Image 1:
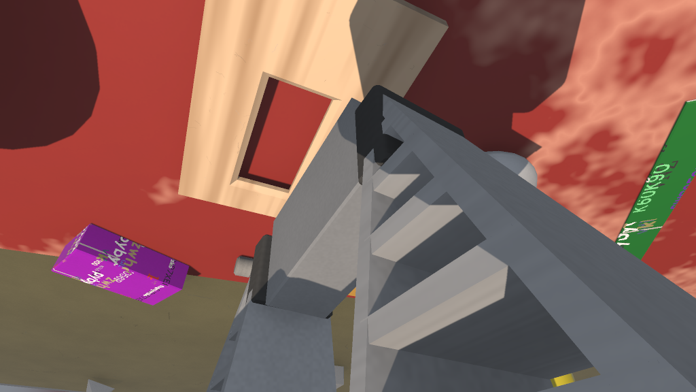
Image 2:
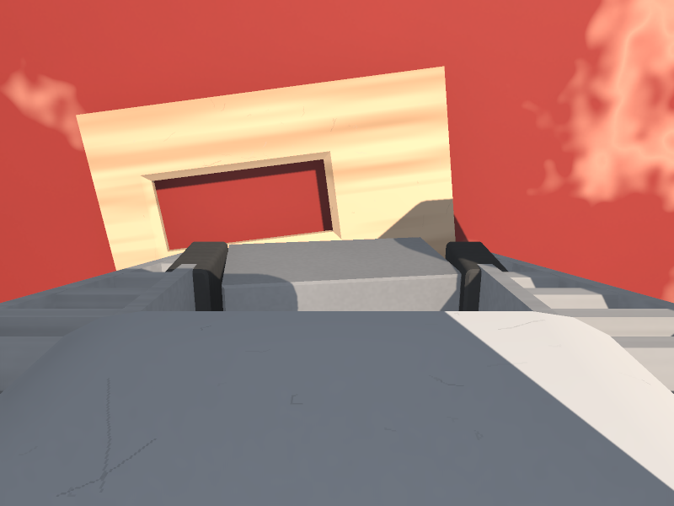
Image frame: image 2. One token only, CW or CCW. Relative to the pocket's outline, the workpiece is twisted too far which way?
CW
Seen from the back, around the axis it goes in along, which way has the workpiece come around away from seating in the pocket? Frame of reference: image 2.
Clockwise
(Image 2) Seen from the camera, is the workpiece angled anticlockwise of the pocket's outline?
No
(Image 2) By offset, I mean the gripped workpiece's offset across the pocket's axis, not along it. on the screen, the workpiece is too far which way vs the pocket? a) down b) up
a
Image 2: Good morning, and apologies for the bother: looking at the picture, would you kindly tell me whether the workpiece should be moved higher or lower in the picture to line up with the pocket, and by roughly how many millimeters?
Higher, by 8.0 mm
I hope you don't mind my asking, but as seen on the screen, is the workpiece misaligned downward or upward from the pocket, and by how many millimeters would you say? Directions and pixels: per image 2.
Downward, 8.0 mm
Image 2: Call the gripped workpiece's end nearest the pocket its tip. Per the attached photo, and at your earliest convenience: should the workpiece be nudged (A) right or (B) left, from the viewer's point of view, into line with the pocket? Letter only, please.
B
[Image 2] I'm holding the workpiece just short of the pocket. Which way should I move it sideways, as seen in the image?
Left.
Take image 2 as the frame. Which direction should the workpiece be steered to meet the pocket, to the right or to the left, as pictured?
It should be steered to the left.
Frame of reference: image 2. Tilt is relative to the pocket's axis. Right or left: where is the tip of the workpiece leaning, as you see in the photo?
left
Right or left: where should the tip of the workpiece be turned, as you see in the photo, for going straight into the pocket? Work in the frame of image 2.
right
